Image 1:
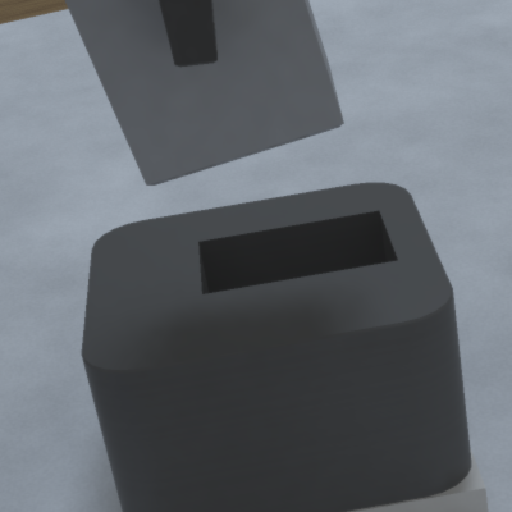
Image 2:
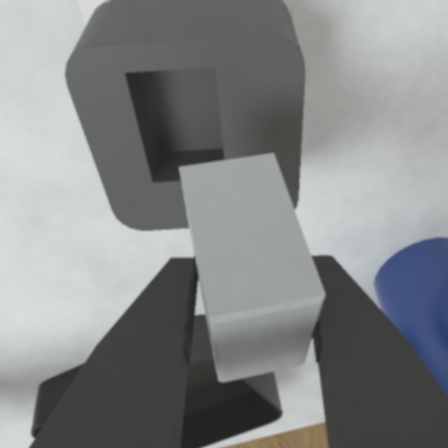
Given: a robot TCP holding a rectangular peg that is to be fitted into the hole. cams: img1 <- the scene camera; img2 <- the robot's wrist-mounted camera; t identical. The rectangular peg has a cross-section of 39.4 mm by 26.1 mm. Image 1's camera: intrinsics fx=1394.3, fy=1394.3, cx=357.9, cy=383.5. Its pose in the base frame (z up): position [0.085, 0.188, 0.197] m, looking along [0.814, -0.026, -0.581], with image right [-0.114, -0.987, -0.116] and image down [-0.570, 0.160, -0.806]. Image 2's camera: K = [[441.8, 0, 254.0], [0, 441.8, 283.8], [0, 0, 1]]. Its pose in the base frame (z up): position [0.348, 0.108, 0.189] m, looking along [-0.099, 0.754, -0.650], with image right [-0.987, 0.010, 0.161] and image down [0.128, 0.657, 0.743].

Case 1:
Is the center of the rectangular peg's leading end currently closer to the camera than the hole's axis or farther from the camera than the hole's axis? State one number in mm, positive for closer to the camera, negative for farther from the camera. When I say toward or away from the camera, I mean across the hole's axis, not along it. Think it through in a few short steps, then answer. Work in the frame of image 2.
Image 2: leading end at [228, 206], hole at [180, 130]
Image 1: leading end at [242, 126], hole at [294, 250]
Let g be the gap along the axis, d the offset away from image 2's camera, and s the offset to the right in image 2
s ≈ 16.5 mm
In image 2 it looks 19.6 mm out along the axis: 0.5 g + 0.86 d - 0.09 s = 19.6
In image 1 it looks 25.6 mm out along the axis: 0.92 g + 0.05 d - 0.4 s = 25.6
Solving: g = 34.8 mm, d = 4.3 mm
Answer: -4.3
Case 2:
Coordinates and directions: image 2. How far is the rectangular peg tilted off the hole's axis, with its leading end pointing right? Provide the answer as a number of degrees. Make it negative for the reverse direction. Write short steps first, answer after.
Leading end at [228, 206]
30 mm back along its center line: [249, 286]
If it were straight, that would be at [230, 278]
The difference has a component of 20.9 px right
At about 3.69 px/mm, that's 20.9 / 3.69 = 5.7 mm
Its rear end leans asin(5.7 / 30) = 11° that way, so its leading end points left
Answer: -11
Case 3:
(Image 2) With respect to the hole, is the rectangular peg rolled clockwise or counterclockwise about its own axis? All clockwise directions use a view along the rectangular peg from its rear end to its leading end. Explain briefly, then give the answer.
Across its leading end, its midline runs from [190, 212] to [265, 200]
Matched to the hole, that would run from [190, 213] to [265, 199]
So it's rolled about 2° clockwise
Answer: Clockwise
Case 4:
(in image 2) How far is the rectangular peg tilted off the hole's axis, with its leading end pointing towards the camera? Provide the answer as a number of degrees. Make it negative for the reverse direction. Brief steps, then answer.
Leading end at [228, 206]
30 mm back along its center line: [249, 286]
If it were straight, that would be at [230, 278]
The difference has a component of 10.1 px farther from the camera
At about 2.46 px/mm, that's 10.1 / 2.46 = 4.1 mm
Its rear end leans asin(4.1 / 30) = 8° that way, so its leading end points closer to the camera
Answer: 8
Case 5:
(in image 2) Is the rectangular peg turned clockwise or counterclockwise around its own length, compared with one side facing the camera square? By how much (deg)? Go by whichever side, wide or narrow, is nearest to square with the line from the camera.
Clockwise, 8°
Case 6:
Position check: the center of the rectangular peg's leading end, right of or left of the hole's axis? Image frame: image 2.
Right
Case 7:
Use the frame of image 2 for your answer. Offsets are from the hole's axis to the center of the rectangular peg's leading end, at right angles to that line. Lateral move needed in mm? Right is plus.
-16.5 mm
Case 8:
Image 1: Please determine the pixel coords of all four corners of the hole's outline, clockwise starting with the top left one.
[198, 241], [379, 210], [398, 260], [202, 294]
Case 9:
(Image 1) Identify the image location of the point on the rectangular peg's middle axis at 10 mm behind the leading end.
[225, 82]
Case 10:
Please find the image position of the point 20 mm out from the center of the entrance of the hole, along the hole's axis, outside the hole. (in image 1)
[280, 165]
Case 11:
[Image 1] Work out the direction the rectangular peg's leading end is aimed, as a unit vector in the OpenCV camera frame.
[0.27, 0.73, 0.63]
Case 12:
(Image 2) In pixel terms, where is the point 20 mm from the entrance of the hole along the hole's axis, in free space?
[177, 163]
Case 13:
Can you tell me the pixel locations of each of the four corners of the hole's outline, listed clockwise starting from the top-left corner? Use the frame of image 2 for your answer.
[124, 72], [215, 67], [226, 178], [152, 182]
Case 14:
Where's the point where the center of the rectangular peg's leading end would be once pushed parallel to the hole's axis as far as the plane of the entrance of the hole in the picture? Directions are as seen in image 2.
[226, 144]
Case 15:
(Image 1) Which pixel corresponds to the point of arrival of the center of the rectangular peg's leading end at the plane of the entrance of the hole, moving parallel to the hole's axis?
[270, 285]
